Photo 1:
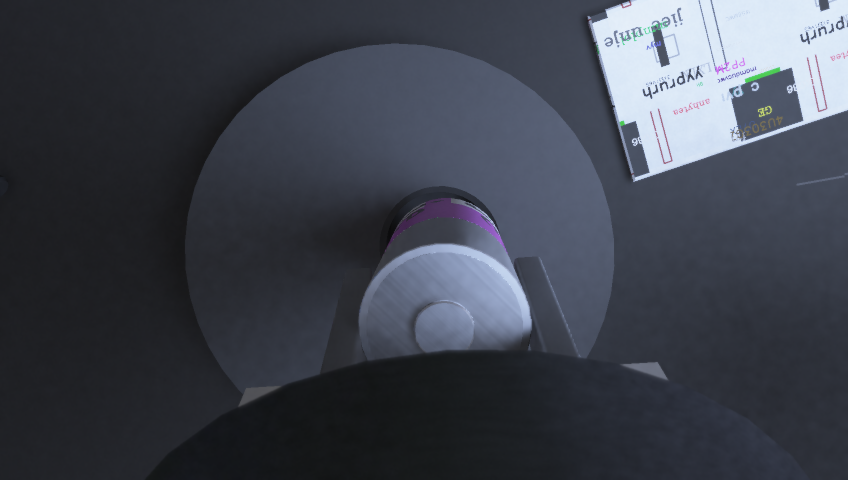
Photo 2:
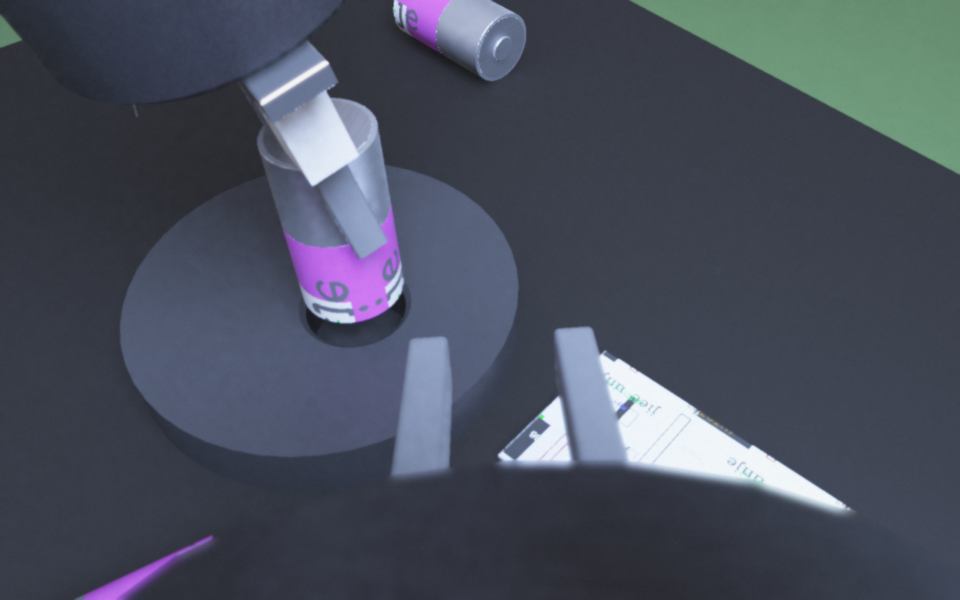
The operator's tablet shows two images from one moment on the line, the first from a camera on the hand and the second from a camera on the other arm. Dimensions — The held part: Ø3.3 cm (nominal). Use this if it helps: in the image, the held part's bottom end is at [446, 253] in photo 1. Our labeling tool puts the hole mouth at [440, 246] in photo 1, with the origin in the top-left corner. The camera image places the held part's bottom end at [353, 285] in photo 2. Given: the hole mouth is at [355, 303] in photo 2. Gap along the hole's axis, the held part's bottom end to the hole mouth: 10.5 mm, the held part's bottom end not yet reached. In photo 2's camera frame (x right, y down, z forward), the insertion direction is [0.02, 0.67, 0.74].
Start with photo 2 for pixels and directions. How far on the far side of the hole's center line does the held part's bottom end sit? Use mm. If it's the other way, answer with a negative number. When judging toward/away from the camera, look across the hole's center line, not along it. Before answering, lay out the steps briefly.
Tip at [353, 285], hole at [355, 303]
Gap along the axis ≈ 10.5 mm
Pushed straight in, it lands at [357, 306]
Its miss has a component of 3.5 px towards the camera
Scale that way ≈ 2.19 px/mm
Offset = 3.5 / 2.19 = 1.6 mm
Final answer: -1.6

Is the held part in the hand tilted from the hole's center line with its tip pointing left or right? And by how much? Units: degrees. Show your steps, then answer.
Tip at [353, 285]
20 mm back along its center line: [343, 240]
If it were straight, that would be at [344, 241]
The difference has a component of 1.8 px left
At about 3.27 px/mm, that's 1.8 / 3.27 = 0.6 mm
Its tail end leans asin(0.6 / 20) = 2° that way, so its tip points right
Final answer: Right, 2 degrees
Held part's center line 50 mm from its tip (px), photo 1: [444, 309]
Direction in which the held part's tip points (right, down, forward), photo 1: [0.04, -0.21, 0.98]
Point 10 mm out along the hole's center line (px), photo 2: [351, 283]
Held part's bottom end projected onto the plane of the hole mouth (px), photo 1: [445, 246]
